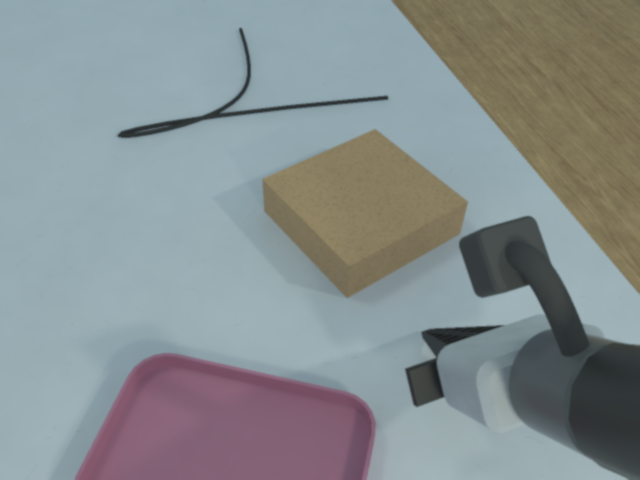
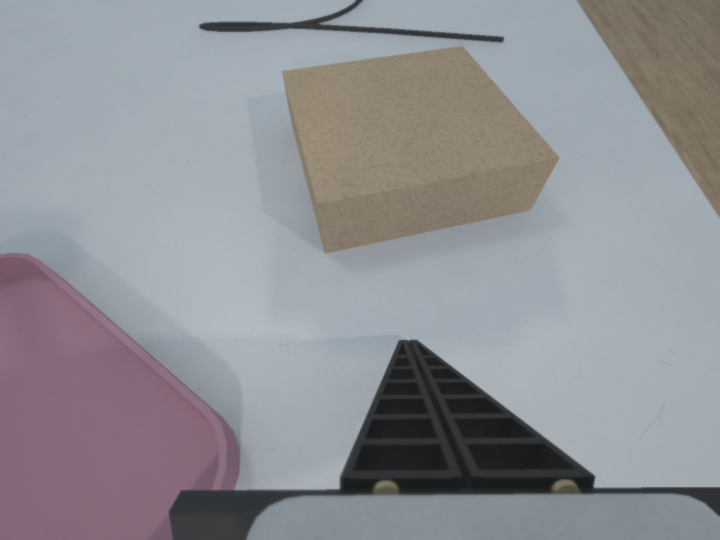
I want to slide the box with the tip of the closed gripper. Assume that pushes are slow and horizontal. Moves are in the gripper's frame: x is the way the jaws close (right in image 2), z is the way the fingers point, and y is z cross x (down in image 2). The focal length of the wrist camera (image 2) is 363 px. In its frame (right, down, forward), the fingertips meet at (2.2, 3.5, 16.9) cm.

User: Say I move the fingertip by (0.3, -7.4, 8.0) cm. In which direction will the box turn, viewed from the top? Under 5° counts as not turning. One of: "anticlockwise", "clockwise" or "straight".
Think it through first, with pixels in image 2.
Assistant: The push goes from (407, 344) to (398, 182).
In image 2, it goes mostly up.
The center of mass is at (401, 137). Projected to the push's height, it's at (399, 156).
The push's line passes through the center of mass.
Pushing up, through the center of mass, slides it with almost no turn.
Answer: straight
